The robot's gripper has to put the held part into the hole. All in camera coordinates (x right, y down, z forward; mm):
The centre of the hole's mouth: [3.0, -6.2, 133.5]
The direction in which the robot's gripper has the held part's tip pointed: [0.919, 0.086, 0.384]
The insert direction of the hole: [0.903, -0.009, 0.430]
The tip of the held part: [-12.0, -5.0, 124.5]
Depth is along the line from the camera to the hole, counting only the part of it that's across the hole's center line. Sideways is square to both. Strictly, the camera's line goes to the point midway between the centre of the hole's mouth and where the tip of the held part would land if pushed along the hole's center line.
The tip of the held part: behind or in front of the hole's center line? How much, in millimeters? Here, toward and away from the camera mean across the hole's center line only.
2 mm in front
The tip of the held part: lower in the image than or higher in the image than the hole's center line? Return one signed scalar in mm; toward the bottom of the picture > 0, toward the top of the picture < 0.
1
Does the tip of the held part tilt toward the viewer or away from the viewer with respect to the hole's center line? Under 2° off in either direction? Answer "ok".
toward
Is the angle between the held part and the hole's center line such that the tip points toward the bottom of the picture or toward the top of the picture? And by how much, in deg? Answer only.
5° down
